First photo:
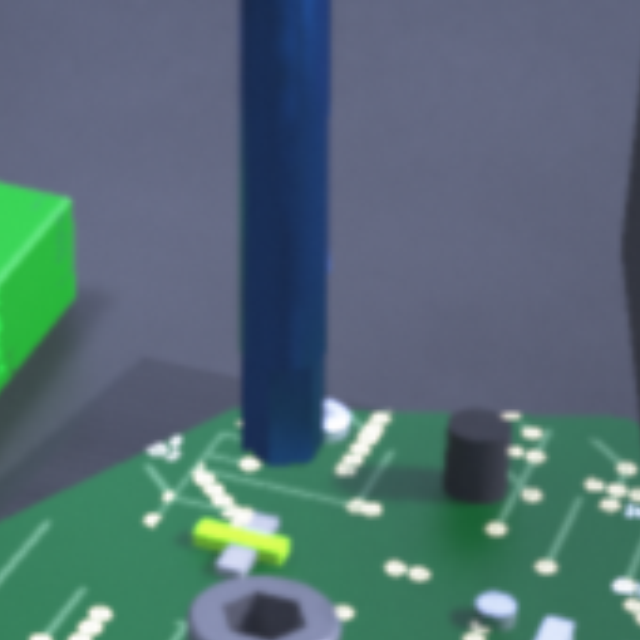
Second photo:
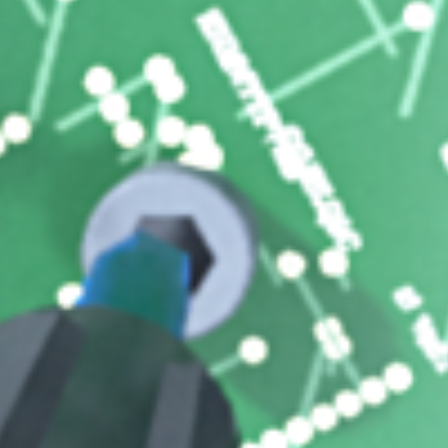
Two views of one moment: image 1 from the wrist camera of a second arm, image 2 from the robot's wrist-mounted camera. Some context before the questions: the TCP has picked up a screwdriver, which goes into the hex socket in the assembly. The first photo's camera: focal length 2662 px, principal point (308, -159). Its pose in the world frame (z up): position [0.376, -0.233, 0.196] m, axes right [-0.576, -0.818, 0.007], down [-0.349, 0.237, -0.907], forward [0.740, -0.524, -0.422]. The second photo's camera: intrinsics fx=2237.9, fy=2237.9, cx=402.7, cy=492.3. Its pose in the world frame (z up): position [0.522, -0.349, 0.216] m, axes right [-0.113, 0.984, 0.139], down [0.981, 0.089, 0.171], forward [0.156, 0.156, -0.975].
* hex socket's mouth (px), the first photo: (264, 616)
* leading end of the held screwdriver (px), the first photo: (282, 449)
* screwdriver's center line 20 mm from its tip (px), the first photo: (284, 246)
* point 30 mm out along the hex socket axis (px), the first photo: (282, 319)
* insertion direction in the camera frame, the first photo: [-0.06, 0.96, 0.28]
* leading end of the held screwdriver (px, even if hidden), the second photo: (143, 279)
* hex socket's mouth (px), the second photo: (167, 258)
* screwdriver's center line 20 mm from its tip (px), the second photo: (126, 330)
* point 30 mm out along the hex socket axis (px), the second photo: (124, 321)
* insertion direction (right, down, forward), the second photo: [0.00, -0.25, 0.97]
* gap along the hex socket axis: 18 mm
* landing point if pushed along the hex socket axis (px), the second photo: (167, 246)
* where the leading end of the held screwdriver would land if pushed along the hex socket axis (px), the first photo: (271, 621)
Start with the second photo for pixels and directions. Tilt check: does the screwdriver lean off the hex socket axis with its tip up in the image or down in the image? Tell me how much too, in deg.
1° up
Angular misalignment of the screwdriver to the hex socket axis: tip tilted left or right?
left
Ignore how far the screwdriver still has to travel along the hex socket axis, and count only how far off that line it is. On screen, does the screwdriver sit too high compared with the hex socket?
Yes
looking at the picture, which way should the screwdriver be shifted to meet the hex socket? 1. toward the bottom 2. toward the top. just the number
1
